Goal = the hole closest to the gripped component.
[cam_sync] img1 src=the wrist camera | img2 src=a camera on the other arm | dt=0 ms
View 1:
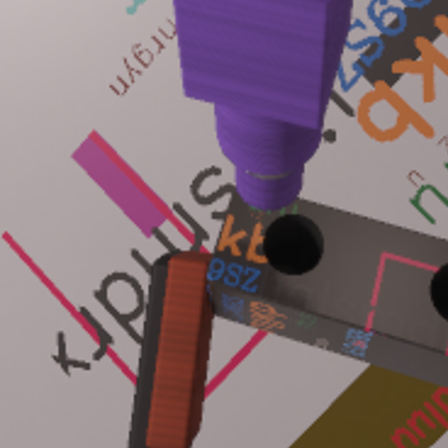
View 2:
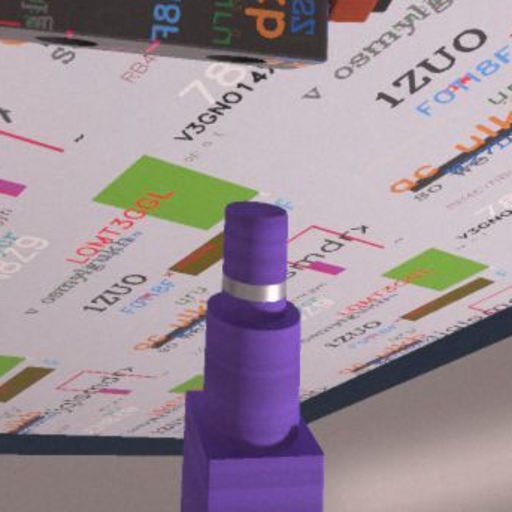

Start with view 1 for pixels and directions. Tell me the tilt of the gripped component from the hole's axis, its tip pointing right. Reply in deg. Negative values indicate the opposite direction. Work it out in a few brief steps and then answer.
Tip at (269, 180)
30 mm back along its center line: (269, 83)
If it were straight, that would be at (273, 103)
The difference has a component of 6.0 px left
At about 6.68 px/mm, that's 6.0 / 6.68 = 0.9 mm
Its tail end leans asin(0.9 / 30) = 2° that way, so its tip points right
=> 2
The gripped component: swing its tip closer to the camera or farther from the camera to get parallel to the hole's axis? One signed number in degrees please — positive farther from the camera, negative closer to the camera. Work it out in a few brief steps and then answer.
Tip at (269, 180)
30 mm back along its center line: (269, 83)
If it were straight, that would be at (273, 103)
The difference has a component of 20.3 px farther from the camera
At about 6.05 px/mm, that's 20.3 / 6.05 = 3.4 mm
Its tail end leans asin(3.4 / 30) = 7° that way, so its tip points closer to the camera
=> 7
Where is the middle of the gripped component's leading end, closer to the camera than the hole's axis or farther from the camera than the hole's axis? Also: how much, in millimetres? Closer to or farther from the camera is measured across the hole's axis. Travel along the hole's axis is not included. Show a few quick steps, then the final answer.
View 1: tip at (269, 180), hole at (293, 244)
View 2: tip at (256, 208), hole at (236, 59)
Let g be the gap along the axis, d the offset away from view 1's camera, and s the offset to the right in view 1
s ≈ -5.5 mm
In view 1 it looks 9.8 mm out along the axis: 0.31 g + 0.95 d + 0.04 s = 9.8
In view 2 it looks 27.5 mm out along the axis: 0.99 g + 0.11 d - 0.01 s = 27.5
Solving: g = 27.5 mm, d = 1.6 mm
=> Farther, 1.6 mm
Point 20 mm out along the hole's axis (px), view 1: (298, 207)
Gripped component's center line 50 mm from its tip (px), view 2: (247, 503)
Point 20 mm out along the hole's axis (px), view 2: (230, 165)
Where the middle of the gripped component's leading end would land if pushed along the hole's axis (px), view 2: (262, 62)
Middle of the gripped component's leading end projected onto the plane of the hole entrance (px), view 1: (266, 233)
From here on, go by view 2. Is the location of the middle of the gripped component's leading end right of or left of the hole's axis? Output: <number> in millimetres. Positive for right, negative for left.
5.3
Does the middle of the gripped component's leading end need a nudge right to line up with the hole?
No
